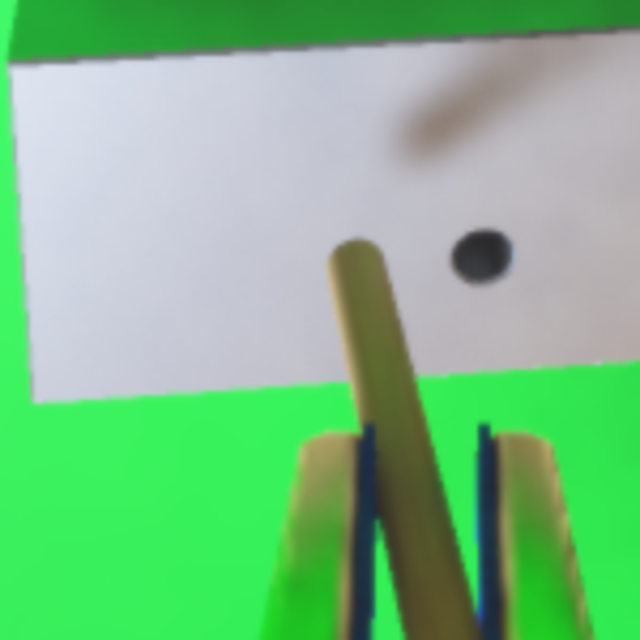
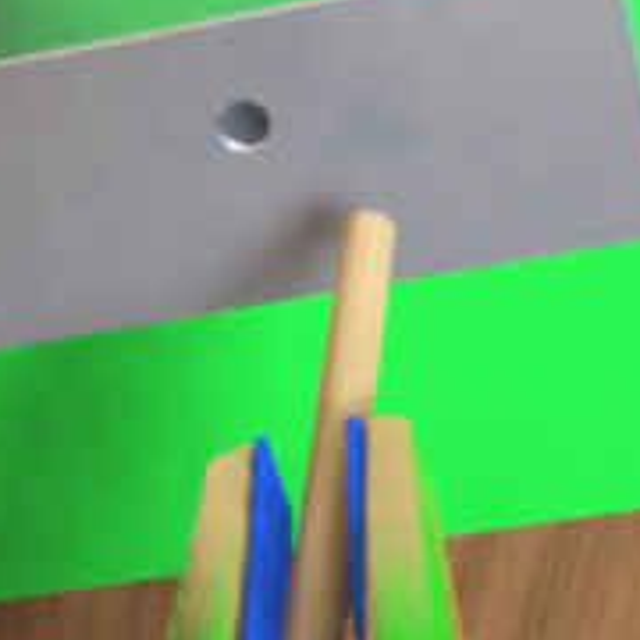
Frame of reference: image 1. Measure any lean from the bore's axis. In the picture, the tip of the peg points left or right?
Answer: left
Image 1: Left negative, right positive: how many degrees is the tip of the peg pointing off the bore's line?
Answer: -5°
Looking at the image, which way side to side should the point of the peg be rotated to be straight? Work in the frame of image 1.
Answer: Right
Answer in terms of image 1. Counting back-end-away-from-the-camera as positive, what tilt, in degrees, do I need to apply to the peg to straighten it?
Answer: 6 degrees
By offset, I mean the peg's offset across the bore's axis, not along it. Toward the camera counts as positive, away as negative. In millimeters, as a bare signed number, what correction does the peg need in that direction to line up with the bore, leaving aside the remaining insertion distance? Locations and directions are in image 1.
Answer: -8
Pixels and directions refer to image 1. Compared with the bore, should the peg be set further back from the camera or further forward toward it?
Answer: Further back
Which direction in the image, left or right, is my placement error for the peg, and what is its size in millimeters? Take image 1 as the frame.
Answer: Left, 10 mm
